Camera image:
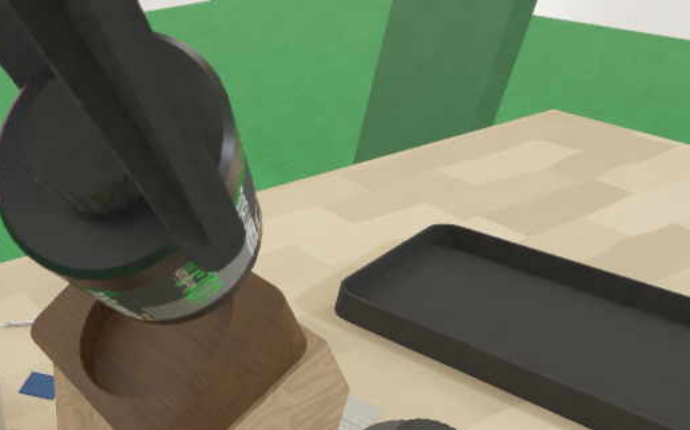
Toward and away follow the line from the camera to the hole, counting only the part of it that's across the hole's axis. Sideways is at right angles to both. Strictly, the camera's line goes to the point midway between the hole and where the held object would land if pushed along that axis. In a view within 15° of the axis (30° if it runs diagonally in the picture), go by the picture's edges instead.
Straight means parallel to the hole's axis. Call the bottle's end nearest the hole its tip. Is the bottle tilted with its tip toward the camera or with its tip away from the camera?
It's tilted 27° with its tip away from the camera.
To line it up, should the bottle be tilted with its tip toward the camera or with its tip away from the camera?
Tilt it 27° with its tip toward the camera.
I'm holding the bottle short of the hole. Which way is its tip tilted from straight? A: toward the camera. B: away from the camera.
B
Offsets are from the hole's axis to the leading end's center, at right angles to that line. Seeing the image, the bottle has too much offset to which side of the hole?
The right
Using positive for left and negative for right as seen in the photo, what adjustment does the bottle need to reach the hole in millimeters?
+23.2 mm
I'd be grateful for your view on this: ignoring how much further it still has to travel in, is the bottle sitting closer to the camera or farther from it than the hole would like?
closer
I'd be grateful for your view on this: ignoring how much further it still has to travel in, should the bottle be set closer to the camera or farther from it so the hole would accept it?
farther
